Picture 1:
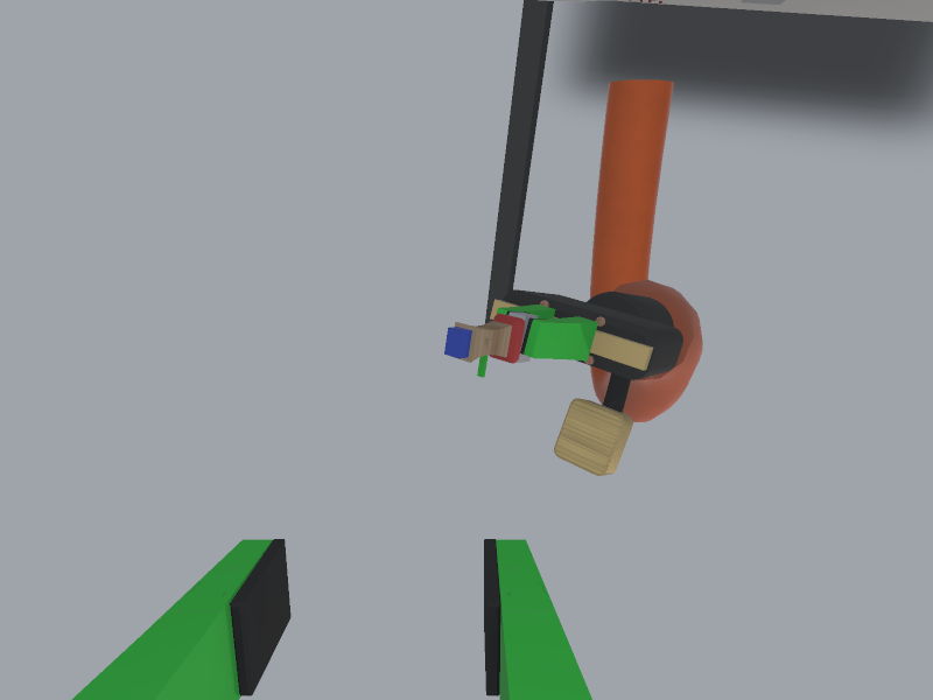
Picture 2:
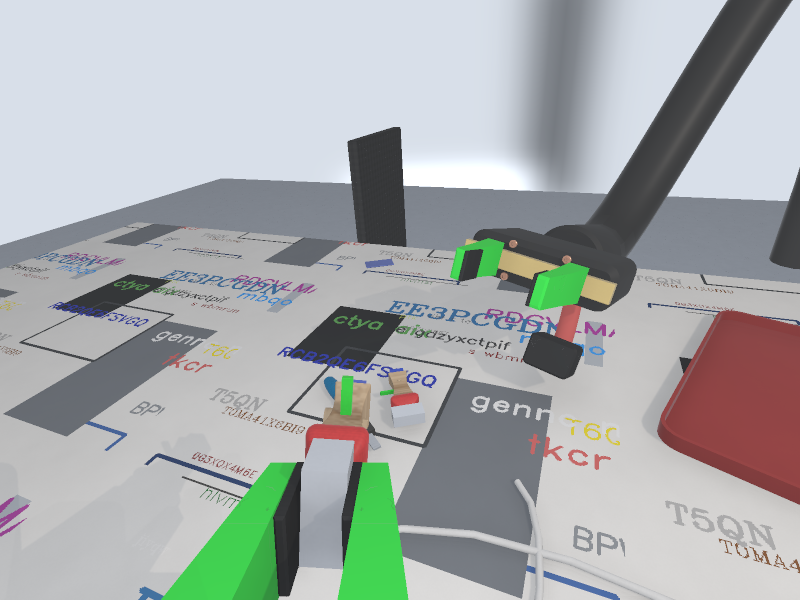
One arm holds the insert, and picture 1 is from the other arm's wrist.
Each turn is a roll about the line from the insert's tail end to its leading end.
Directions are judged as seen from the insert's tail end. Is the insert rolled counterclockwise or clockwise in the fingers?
Clockwise

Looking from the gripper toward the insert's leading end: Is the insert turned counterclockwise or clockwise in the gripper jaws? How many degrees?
Clockwise, 4°
